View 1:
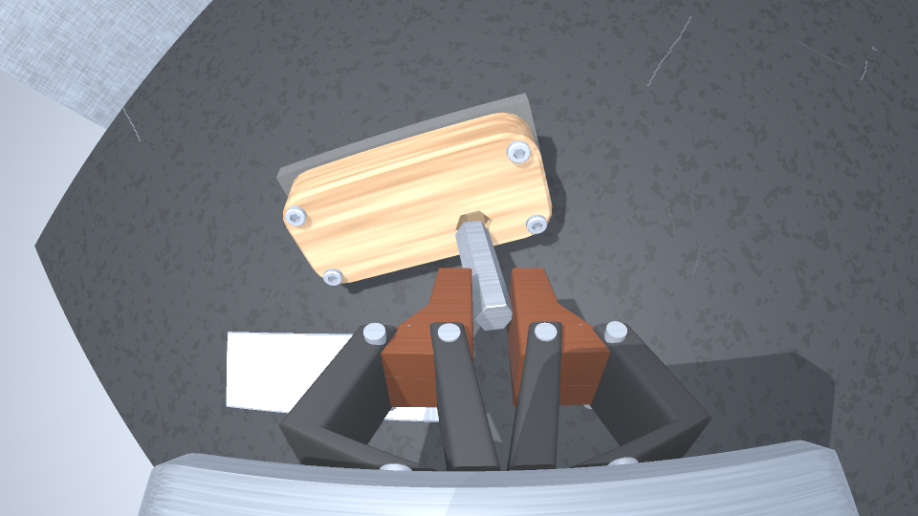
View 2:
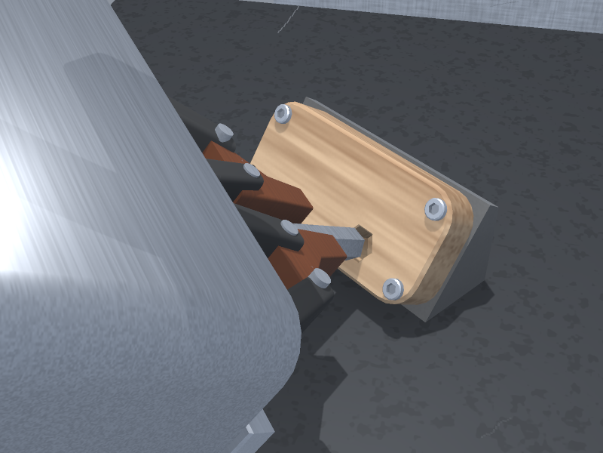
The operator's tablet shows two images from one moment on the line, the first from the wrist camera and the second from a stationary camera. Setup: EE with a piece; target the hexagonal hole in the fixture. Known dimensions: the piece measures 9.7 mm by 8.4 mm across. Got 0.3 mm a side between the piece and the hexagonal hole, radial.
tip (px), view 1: (471, 232)
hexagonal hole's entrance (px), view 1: (474, 226)
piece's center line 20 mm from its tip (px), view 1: (485, 281)
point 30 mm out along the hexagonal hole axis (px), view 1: (484, 303)
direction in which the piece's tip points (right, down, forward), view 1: [-0.15, -0.65, 0.75]
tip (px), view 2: (350, 244)
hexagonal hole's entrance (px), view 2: (357, 243)
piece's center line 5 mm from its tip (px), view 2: (341, 243)
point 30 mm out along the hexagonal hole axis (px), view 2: (291, 235)
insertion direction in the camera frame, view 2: [0.63, 0.09, 0.77]
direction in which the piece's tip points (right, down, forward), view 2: [0.57, 0.04, 0.82]
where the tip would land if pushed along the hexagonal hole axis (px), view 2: (354, 244)
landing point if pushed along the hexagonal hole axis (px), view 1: (471, 229)
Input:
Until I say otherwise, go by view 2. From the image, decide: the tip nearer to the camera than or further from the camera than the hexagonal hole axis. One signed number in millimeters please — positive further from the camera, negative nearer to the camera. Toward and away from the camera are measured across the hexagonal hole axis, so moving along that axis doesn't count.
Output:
1.3
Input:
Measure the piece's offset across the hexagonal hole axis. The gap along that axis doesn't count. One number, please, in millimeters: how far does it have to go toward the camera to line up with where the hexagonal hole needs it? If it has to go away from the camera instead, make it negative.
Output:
+1.3 mm
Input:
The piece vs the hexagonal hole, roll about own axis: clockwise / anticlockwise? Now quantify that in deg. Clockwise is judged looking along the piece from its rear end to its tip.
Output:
16.3° clockwise
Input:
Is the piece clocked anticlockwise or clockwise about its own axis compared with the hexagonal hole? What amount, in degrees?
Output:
16.3° clockwise
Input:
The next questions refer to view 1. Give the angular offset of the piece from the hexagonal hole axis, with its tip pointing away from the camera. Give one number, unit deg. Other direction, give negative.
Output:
0.2
